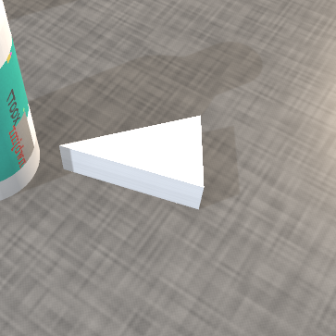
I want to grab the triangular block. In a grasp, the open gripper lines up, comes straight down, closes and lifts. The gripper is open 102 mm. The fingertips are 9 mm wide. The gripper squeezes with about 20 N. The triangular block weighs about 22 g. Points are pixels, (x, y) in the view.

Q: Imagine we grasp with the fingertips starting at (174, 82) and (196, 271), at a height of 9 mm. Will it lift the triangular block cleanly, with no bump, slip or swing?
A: Yes
